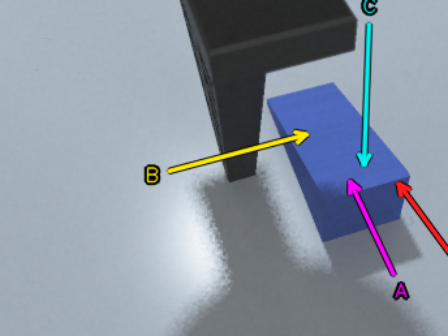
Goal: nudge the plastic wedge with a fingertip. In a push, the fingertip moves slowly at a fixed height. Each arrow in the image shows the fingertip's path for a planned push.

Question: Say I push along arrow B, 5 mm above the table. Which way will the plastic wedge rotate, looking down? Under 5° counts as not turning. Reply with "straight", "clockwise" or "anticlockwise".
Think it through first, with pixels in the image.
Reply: The push goes from (169, 170) to (306, 134).
In the image, it goes mostly right.
The center of mass is at (337, 160). Projected to the push's height, it's at (336, 164).
The push's line passes above the center of mass.
Pushing right, above the center of mass, turns it clockwise.
Answer: clockwise
